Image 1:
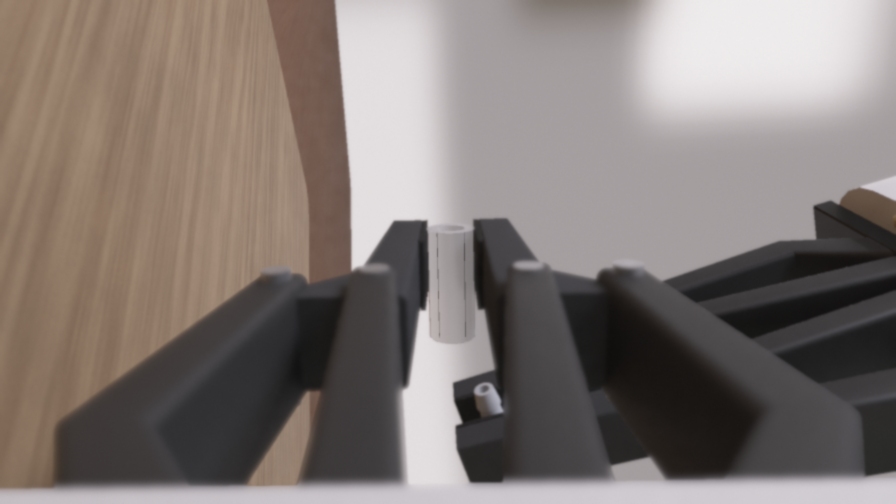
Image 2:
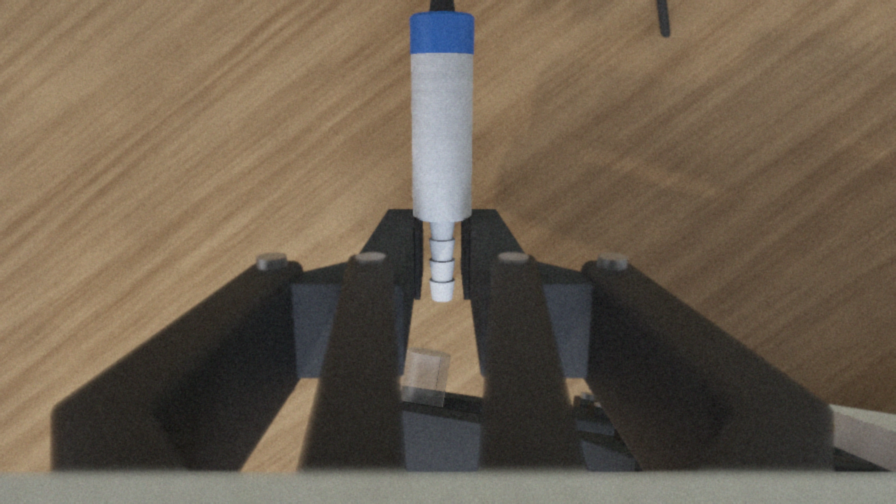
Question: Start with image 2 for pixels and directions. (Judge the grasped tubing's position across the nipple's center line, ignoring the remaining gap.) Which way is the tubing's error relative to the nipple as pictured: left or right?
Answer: Left
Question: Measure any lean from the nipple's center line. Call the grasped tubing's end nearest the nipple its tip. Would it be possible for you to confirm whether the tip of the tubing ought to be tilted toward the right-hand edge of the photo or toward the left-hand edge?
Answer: It ought to be tilted toward the left-hand edge.
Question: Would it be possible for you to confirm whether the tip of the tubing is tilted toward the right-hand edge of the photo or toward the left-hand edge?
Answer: It is tilted toward the right-hand edge.
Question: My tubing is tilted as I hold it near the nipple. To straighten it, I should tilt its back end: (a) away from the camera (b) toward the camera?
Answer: a
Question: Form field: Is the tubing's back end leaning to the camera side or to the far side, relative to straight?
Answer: The back end leans 16.4° to the camera side.
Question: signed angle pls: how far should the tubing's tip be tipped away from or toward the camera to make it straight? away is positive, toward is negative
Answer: -16.4°
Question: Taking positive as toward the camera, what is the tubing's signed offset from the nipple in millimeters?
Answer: -3.3 mm
